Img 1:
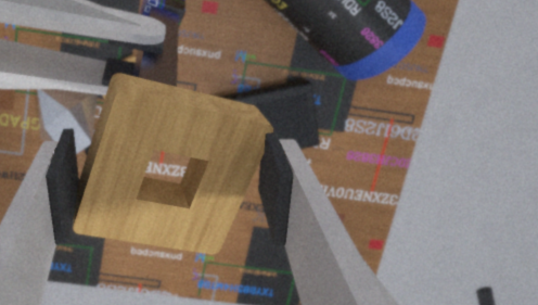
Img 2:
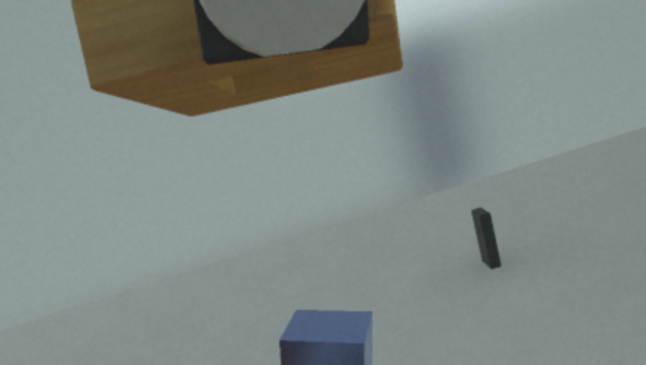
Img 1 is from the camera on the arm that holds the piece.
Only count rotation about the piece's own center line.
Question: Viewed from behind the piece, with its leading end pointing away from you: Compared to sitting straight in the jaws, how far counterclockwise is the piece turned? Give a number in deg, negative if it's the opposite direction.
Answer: -20

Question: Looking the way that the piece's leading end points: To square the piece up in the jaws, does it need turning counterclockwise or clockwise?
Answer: Counterclockwise

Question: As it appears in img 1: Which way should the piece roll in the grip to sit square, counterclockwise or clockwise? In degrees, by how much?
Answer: Counterclockwise, 20 degrees
